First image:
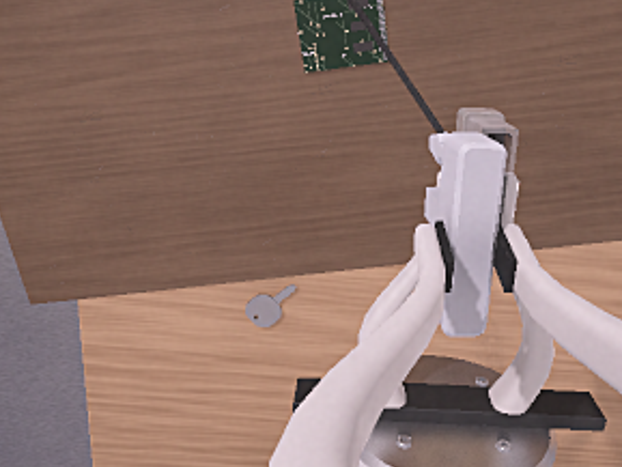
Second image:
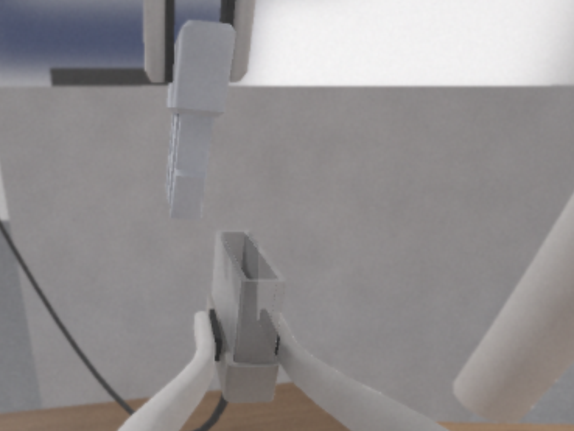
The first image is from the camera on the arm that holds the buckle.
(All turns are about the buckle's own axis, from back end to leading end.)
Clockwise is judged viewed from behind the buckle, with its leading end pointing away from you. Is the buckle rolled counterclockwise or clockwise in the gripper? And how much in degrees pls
clockwise, 2°
